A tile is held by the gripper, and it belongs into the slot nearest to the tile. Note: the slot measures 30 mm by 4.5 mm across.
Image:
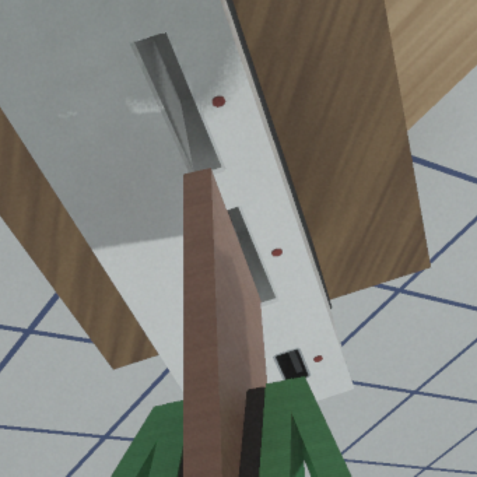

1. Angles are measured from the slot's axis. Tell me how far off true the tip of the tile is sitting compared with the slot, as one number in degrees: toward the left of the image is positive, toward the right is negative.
-7°

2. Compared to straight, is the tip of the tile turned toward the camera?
No

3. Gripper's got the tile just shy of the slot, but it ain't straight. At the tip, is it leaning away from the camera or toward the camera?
Away

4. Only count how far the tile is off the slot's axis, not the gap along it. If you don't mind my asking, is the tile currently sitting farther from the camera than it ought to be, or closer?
farther

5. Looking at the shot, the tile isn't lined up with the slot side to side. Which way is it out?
Right
